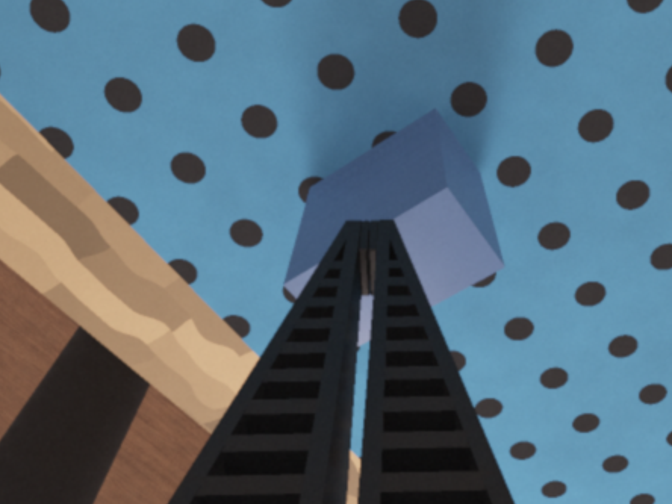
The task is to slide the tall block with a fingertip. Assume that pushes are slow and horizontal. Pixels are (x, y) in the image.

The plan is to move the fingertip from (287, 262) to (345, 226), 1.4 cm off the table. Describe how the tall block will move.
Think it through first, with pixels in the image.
In the image, it goes mostly right.
The center of mass is at (394, 221). Projected to the push's height, it's at (394, 195).
The push's line passes through the center of mass.
Pushing right, through the center of mass, slides it with almost no turn.
Answer: It slides along with almost no turn.
